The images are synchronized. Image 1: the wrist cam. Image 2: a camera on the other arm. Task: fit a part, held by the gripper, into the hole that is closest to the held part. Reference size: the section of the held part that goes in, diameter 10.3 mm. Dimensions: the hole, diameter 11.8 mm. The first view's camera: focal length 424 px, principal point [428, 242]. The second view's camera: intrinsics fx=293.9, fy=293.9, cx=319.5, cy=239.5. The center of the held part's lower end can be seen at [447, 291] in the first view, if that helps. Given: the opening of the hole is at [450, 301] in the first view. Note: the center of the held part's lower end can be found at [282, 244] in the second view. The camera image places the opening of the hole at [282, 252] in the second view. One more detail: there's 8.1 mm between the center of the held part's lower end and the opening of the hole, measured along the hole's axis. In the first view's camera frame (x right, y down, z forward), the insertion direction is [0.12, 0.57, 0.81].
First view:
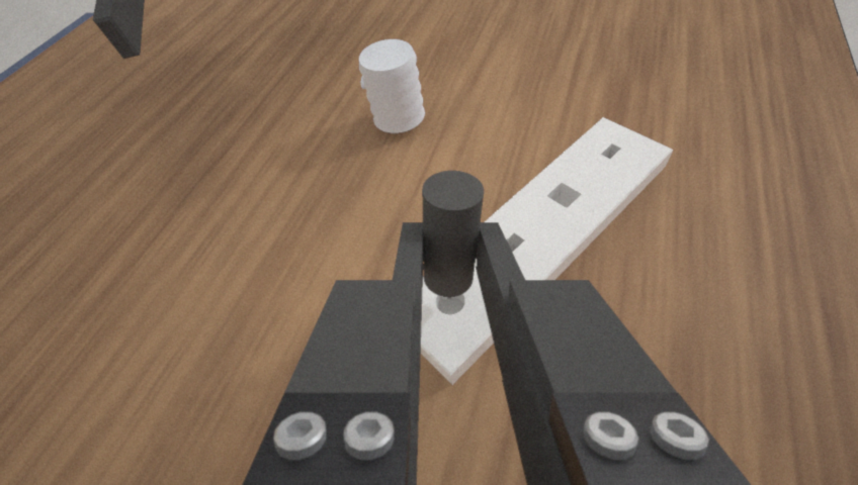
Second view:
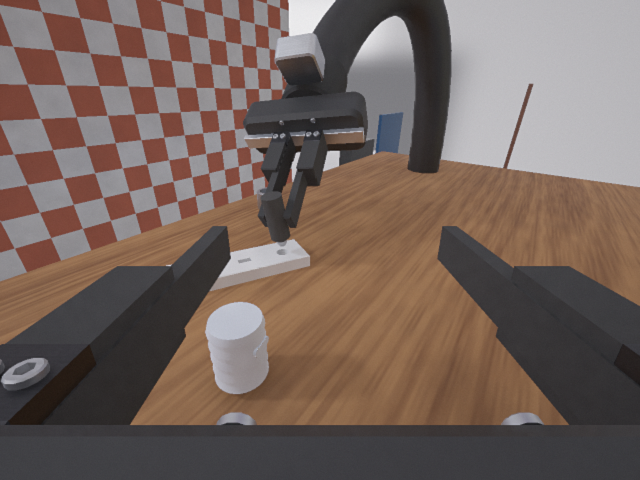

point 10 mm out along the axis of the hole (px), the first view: [448, 289]
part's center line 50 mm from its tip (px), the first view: [452, 190]
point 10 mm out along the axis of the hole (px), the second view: [282, 242]
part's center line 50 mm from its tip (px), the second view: [271, 196]
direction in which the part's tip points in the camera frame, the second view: [0.13, 0.83, 0.54]
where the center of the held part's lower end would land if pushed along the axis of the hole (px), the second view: [282, 252]
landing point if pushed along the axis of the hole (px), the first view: [449, 301]
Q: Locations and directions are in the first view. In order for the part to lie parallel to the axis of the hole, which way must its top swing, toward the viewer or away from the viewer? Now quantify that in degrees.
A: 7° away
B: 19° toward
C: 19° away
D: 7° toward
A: D
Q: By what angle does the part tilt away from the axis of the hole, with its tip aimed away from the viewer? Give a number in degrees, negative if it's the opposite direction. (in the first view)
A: -7
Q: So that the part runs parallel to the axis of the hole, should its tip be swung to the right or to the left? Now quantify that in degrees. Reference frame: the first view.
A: right, 8°
